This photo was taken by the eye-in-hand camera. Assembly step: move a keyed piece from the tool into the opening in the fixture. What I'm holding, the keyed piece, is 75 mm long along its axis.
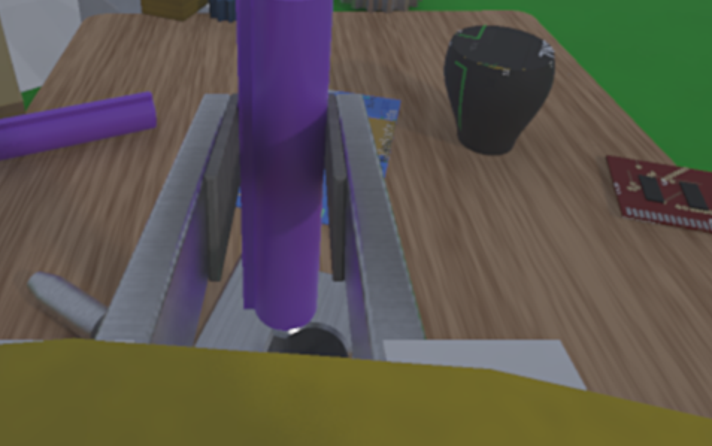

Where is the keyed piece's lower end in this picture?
(285, 305)

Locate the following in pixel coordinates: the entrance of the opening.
(312, 355)

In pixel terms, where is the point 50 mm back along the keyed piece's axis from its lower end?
(289, 112)

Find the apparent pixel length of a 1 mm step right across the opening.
4.6

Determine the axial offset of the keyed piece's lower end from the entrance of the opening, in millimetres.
9 mm

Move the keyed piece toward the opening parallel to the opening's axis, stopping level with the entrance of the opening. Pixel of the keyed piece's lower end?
(285, 334)

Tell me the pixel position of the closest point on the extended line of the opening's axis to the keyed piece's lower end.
(313, 326)

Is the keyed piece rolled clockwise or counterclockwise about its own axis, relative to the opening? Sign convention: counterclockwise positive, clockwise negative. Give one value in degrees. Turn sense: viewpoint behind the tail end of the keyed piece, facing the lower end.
18

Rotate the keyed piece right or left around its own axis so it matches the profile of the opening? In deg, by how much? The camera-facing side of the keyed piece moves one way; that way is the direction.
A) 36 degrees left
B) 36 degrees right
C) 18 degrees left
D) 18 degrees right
C

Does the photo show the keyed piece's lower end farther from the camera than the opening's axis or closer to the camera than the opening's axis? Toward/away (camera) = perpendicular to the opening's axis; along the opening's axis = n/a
Farther

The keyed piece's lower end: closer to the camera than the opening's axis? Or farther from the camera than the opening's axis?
Farther
